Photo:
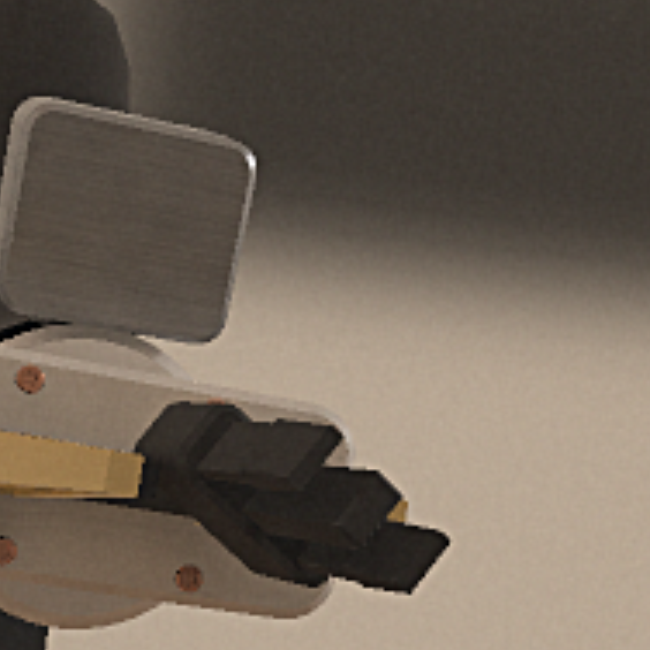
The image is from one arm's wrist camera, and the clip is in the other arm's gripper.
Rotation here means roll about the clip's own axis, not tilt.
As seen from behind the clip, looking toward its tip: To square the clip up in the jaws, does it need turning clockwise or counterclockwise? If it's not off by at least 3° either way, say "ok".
clockwise
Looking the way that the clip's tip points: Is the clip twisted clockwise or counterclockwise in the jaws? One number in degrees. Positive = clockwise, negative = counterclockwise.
-31.7
